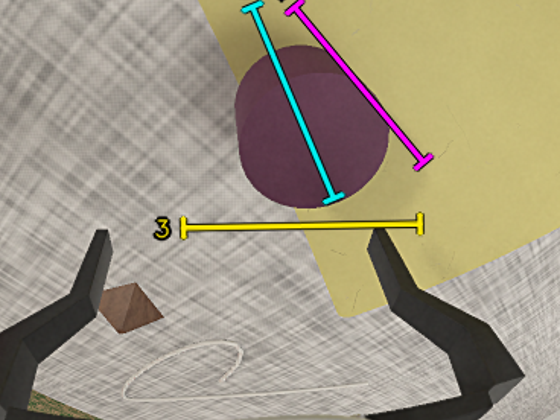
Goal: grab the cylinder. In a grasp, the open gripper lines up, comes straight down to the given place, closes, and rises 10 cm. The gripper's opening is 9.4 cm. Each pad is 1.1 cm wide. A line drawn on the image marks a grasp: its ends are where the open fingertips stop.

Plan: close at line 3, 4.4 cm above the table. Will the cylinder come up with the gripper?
No.
